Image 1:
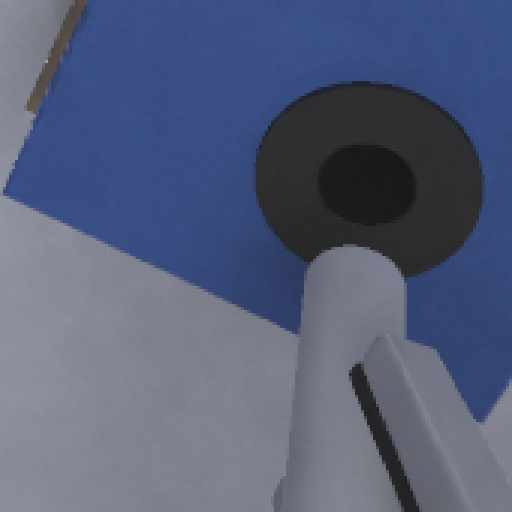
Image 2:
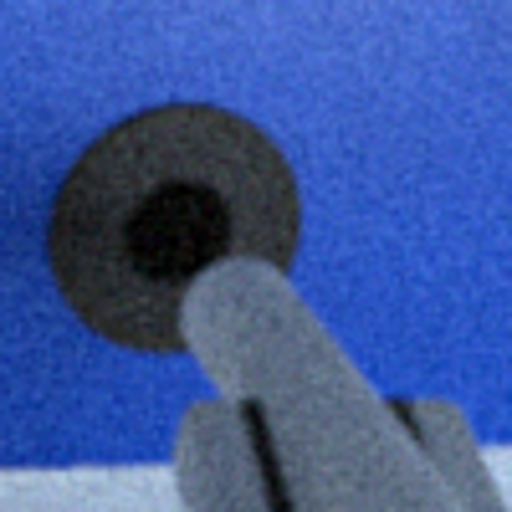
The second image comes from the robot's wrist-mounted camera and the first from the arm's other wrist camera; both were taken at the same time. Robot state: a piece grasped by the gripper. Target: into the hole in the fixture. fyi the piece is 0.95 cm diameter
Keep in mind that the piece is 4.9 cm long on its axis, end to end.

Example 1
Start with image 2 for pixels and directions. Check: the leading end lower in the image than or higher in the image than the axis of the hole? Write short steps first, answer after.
Leading end at (237, 312), hole at (178, 233)
Gap along the axis ≈ 20.9 mm
Pushed straight in, it lands at (170, 226)
Its miss has a component of 7.0 px up in the image
Scale that way ≈ 10.42 px/mm
Offset = 7.0 / 10.42 = 0.7 mm
Final answer: Higher
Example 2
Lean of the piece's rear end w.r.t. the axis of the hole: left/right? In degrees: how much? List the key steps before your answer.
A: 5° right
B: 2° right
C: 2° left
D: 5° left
Leading end at (237, 312)
30 mm back along its center line: (349, 470)
If it were straight, that would be at (360, 470)
The difference has a component of 12.0 px left
At about 13.38 px/mm, that's 12.0 / 13.38 = 0.9 mm
Its rear end leans asin(0.9 / 30) = 2° that way, so its leading end points right
Final answer: C
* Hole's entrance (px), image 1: (366, 186)
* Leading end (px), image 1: (354, 287)
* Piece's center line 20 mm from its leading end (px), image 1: (348, 407)
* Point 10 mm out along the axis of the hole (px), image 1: (365, 230)
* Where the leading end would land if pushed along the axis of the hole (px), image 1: (357, 189)
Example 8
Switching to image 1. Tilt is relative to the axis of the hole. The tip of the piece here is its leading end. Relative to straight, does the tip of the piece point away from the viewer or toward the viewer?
toward
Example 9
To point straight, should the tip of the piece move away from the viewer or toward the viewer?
away
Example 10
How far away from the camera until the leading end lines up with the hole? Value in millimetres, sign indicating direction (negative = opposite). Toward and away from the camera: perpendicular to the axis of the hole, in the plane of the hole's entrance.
-0.5
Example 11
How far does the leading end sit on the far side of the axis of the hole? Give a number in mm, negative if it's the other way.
0.5
